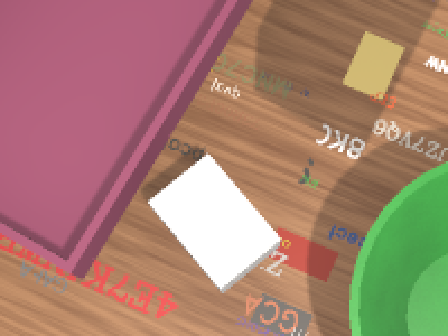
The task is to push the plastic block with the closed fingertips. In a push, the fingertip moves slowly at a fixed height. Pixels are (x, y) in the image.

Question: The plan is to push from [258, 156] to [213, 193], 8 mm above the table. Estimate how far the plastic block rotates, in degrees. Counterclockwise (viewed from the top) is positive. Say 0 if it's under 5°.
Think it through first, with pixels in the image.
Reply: In the image, it goes mostly left.
The center of mass is at [215, 225].
The push's line passes above the center of mass.
Pushing left, above the center of mass, turns it counterclockwise.
Answer: 22
